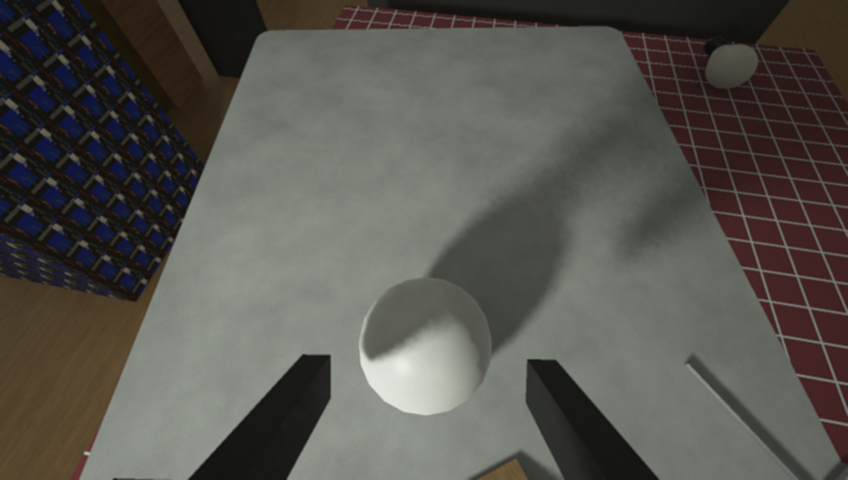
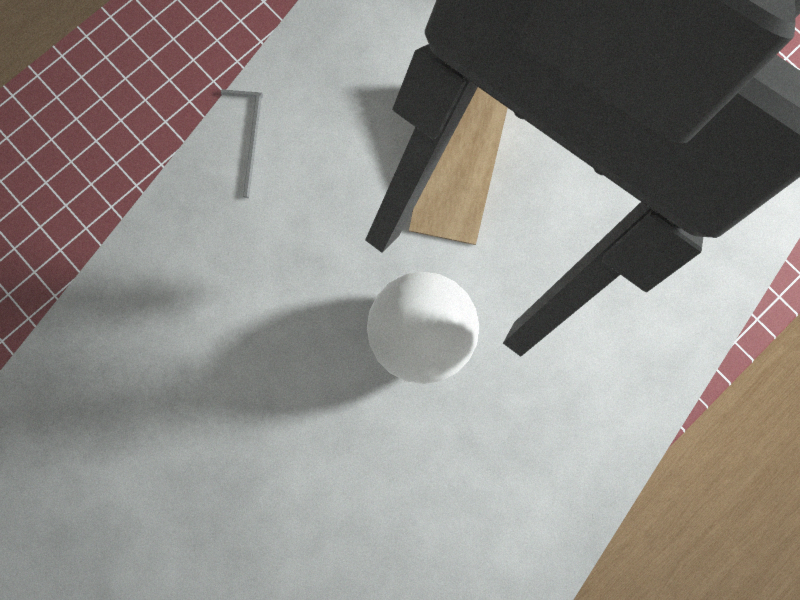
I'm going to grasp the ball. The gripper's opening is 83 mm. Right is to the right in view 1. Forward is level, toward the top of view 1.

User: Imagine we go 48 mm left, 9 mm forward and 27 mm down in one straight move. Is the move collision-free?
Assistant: No.
